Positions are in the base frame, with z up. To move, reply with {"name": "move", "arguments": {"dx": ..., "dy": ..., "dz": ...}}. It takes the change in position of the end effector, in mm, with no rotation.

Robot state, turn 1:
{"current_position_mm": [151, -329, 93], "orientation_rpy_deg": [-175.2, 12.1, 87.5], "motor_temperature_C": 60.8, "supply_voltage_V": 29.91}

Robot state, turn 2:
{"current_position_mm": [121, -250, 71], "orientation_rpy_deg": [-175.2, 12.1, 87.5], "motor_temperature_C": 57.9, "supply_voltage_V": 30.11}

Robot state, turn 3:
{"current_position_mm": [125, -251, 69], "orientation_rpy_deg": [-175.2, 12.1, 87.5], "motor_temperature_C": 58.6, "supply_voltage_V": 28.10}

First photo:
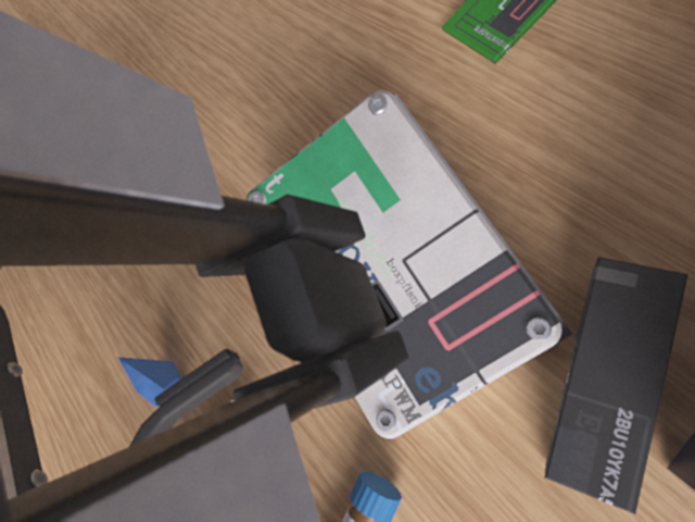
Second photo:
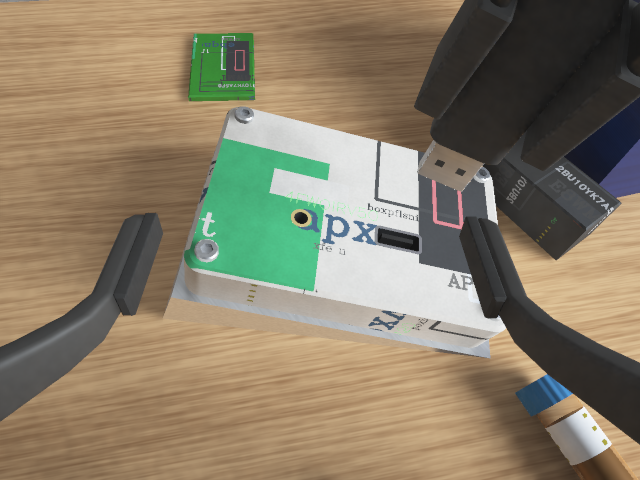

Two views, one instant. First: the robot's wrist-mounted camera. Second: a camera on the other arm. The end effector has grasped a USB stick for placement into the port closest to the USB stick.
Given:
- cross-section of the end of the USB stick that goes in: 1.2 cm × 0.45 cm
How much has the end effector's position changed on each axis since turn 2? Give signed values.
[4, -1, -2]

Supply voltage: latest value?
28.10 V

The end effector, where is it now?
[125, -251, 69]
